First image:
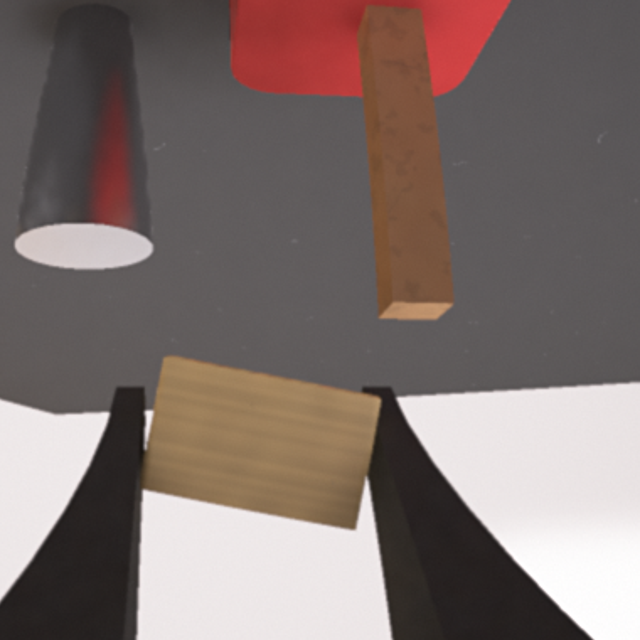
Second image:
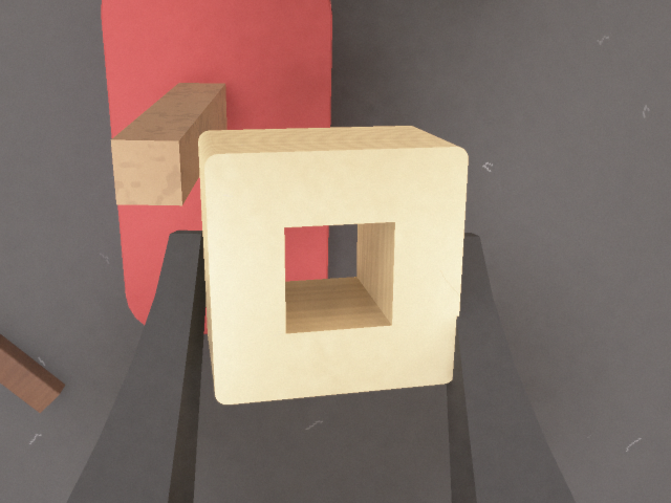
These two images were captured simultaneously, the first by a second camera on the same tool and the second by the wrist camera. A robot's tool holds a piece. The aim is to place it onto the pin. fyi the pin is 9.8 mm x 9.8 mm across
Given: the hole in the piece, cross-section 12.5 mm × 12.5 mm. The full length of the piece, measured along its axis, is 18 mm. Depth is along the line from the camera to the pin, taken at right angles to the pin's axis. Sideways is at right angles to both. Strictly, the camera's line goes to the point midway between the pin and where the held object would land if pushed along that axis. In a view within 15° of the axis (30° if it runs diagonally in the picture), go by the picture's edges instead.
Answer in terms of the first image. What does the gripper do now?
Swing the piece's tail end 12° right, pivoting on its leading end. Shift the piece 23.2 mm right and 9.4 mm to the far side. Then slide it straight on.
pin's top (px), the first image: (415, 311)
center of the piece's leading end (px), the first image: (265, 386)
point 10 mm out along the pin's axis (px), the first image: (418, 373)
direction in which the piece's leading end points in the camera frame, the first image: [0.20, -0.97, 0.10]
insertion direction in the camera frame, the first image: [0.00, -0.98, 0.18]
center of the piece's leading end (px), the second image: (312, 235)
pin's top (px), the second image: (147, 173)
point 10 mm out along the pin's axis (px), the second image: (130, 193)
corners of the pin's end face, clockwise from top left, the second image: (110, 139), (178, 141), (182, 205), (116, 204)
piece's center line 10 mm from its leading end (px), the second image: (326, 257)
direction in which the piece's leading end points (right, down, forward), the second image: [-0.21, -0.29, 0.93]
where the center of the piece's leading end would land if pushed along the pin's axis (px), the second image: (313, 206)
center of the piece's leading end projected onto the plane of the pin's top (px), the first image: (263, 301)
